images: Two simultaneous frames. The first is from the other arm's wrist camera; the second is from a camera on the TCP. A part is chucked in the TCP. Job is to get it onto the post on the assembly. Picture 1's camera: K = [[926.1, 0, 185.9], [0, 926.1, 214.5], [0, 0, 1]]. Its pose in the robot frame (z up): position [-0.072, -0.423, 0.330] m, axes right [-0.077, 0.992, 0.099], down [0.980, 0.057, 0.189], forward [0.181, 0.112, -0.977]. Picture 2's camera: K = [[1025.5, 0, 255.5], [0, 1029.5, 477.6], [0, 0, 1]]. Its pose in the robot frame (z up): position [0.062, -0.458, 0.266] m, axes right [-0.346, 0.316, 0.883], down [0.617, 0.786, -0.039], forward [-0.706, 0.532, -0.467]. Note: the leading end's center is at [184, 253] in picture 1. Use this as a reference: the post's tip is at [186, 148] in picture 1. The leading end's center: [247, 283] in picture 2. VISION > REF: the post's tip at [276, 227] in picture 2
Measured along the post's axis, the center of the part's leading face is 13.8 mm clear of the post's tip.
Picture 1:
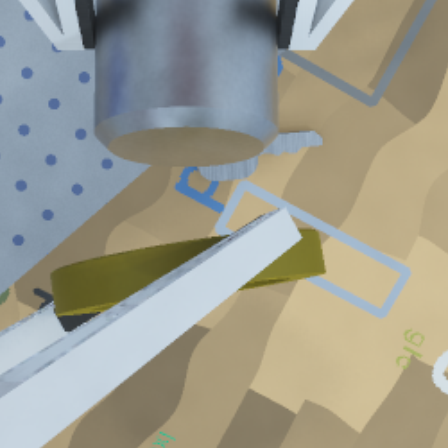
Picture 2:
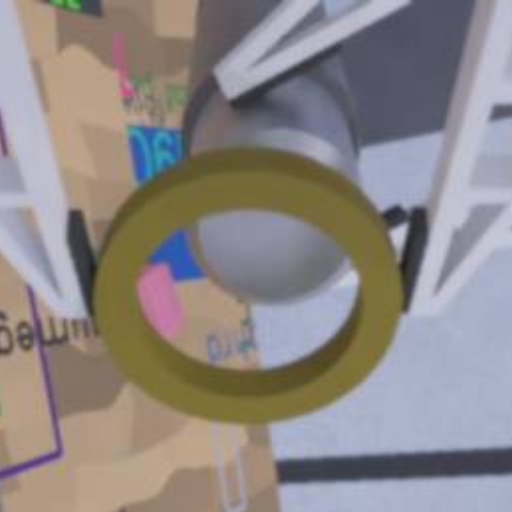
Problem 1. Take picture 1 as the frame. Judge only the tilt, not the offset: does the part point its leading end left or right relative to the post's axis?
Left

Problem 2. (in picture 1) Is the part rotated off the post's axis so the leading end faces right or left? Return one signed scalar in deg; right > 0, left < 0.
-9

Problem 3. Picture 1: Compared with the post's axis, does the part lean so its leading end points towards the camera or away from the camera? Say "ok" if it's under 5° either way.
ok

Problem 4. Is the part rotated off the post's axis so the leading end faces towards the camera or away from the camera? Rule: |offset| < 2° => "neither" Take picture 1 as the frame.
Towards

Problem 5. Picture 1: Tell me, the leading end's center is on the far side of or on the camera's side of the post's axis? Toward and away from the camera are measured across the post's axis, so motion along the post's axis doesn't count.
Far side

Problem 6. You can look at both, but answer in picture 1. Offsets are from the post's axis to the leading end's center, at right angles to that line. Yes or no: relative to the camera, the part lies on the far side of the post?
Yes
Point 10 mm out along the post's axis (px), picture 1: [186, 220]
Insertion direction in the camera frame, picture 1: [0.00, -0.98, 0.19]
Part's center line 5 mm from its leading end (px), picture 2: [248, 307]
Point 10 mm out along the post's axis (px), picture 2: [279, 258]
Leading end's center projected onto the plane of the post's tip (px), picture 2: [247, 239]
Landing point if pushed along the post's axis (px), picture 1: [184, 156]

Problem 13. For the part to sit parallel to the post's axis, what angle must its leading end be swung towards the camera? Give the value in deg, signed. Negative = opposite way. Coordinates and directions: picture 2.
-10
